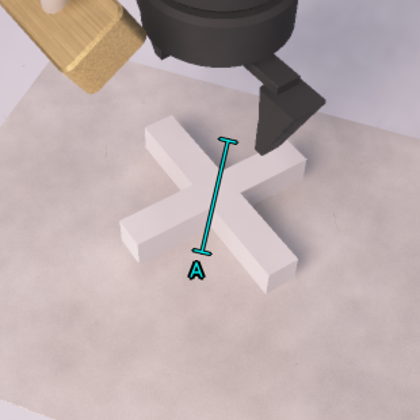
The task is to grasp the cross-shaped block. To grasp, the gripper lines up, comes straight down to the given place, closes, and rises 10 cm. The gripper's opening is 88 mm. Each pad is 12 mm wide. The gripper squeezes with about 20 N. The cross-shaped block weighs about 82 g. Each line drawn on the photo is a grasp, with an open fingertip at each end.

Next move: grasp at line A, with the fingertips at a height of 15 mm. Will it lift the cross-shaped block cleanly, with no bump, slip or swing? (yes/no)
yes
